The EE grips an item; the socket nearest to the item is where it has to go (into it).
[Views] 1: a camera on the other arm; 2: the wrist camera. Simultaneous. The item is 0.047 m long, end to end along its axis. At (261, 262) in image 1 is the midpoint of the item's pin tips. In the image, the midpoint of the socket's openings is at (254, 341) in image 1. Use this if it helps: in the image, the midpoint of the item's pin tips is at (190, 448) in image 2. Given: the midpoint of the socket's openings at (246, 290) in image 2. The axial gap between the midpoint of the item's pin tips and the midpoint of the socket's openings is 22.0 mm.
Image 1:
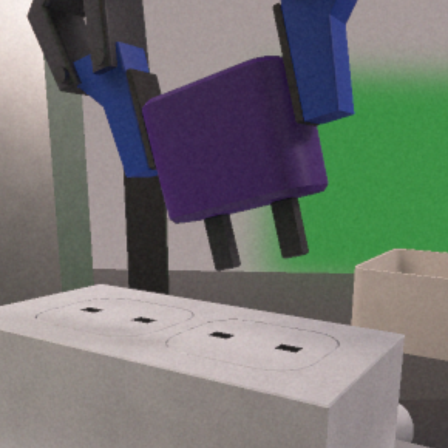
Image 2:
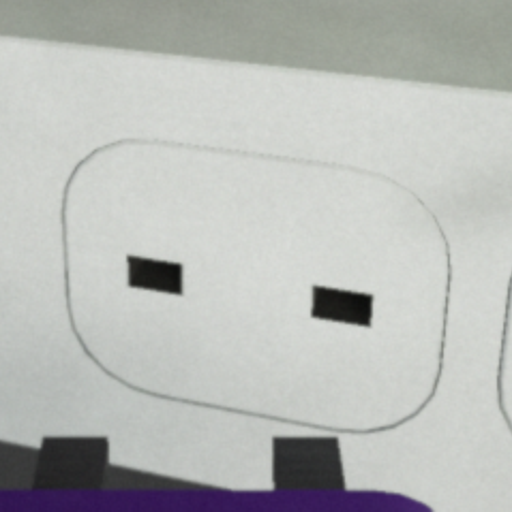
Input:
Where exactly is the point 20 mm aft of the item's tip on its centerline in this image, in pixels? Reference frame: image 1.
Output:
(244, 190)
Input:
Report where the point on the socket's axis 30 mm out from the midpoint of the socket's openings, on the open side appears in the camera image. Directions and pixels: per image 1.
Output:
(255, 234)
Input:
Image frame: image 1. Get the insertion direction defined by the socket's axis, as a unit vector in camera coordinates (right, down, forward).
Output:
[-0.04, 0.97, 0.25]
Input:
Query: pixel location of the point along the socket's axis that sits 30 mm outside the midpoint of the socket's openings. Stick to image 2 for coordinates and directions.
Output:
(167, 489)
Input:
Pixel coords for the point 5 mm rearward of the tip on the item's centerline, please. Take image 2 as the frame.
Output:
(189, 488)
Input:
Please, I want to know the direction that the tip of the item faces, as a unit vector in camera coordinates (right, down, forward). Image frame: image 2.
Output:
[0.00, -0.34, 0.94]
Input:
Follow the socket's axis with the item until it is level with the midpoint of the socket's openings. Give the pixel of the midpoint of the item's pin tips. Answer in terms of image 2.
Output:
(244, 310)
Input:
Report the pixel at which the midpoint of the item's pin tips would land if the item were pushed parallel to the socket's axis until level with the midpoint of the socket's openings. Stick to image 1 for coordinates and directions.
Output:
(259, 339)
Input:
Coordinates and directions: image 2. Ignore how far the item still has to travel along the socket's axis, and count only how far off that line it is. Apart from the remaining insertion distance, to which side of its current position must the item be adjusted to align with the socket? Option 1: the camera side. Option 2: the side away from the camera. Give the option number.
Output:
1
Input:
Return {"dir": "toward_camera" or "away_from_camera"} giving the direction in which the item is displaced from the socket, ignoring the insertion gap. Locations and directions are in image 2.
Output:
{"dir": "away_from_camera"}
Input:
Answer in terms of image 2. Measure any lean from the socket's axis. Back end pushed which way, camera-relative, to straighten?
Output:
Away from the camera.
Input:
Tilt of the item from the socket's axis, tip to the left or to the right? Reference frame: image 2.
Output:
Left
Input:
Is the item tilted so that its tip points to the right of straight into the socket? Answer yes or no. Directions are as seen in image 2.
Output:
no
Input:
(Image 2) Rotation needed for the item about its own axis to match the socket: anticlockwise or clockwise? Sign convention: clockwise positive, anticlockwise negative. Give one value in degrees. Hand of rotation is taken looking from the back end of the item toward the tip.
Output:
0
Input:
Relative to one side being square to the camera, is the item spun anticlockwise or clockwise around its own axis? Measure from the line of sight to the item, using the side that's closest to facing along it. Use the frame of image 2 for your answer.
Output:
Anticlockwise
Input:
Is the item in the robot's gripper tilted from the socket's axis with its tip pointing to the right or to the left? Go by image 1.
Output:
Right
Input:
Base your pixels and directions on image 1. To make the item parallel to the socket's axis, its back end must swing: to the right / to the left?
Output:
Right
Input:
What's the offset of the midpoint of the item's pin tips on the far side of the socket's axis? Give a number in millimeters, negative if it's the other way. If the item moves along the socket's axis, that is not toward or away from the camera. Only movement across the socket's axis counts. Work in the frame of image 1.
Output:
2
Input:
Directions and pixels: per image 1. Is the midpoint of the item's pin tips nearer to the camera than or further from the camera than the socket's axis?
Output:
Further
